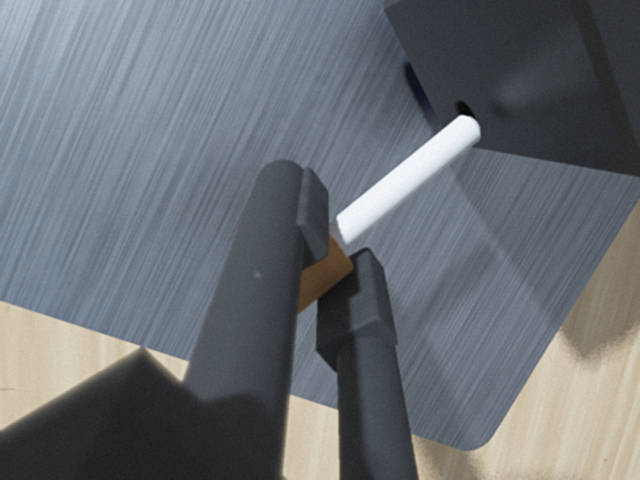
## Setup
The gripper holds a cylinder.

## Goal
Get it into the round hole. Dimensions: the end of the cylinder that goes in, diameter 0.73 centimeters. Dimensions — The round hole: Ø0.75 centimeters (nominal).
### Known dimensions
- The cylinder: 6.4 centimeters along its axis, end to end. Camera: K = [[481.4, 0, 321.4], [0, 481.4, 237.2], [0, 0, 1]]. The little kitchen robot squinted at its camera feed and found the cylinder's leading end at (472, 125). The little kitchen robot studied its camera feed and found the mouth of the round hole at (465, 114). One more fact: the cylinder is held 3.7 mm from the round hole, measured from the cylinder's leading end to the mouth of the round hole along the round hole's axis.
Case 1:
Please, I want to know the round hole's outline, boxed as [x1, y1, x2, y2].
[455, 101, 475, 127]

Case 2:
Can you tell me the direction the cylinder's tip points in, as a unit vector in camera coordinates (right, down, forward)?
[0.77, -0.63, 0.07]

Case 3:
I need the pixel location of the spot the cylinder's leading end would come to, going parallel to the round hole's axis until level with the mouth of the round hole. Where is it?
(485, 116)

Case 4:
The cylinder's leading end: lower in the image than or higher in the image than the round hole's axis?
Lower

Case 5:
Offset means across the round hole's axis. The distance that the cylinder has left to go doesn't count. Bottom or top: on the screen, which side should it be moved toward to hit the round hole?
top

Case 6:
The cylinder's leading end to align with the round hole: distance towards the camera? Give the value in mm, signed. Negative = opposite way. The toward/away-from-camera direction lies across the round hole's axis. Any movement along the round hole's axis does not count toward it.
-8

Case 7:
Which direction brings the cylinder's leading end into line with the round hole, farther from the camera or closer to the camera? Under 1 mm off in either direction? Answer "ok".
Farther

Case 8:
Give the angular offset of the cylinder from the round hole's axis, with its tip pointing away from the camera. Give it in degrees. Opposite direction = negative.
1.5

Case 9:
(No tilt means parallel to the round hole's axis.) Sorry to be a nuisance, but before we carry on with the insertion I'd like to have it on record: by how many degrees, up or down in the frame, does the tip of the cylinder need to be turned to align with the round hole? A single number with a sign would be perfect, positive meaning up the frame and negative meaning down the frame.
-4.6°

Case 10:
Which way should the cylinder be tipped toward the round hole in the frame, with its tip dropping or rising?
dropping
